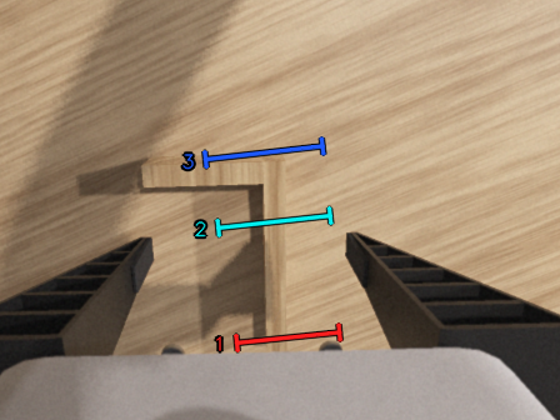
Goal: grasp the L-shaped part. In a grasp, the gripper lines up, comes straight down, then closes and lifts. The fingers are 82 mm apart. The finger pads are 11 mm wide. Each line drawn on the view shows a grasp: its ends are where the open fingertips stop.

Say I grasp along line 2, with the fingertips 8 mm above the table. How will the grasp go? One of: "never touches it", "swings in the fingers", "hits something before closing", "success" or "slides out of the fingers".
success
